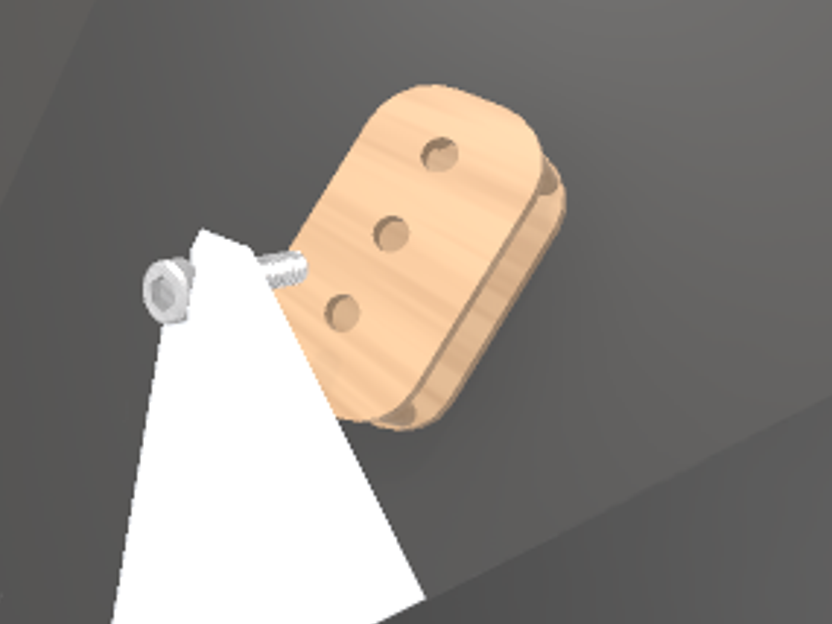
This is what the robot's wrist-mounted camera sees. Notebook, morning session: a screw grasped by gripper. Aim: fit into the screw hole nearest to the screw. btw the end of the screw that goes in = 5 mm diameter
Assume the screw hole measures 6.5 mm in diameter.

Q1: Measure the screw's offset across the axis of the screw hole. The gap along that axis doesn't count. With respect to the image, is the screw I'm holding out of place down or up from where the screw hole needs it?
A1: up

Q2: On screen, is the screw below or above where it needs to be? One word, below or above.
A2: above

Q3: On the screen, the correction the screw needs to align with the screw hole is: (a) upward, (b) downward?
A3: (b) downward

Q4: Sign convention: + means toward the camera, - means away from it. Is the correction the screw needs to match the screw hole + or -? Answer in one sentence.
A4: The correction is -.

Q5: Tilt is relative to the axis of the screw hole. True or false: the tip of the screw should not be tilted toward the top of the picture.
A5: True

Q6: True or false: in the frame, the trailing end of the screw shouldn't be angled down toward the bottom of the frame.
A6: True
